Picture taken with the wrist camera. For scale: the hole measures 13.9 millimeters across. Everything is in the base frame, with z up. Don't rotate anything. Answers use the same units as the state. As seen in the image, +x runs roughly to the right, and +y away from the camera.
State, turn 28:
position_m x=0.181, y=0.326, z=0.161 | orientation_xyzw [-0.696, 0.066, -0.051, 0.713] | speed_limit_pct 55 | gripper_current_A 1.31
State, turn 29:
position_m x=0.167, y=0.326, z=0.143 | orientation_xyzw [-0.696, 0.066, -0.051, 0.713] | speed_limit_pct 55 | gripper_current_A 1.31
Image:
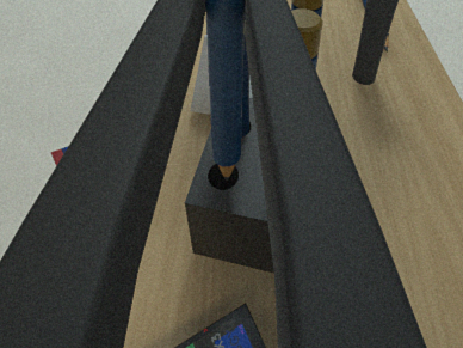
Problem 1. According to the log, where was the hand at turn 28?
x=0.181, y=0.326, z=0.161
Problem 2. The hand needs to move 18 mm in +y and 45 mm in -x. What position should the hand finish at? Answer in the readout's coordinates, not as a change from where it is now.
x=0.122, y=0.344, z=0.143
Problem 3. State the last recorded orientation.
[-0.696, 0.066, -0.051, 0.713]
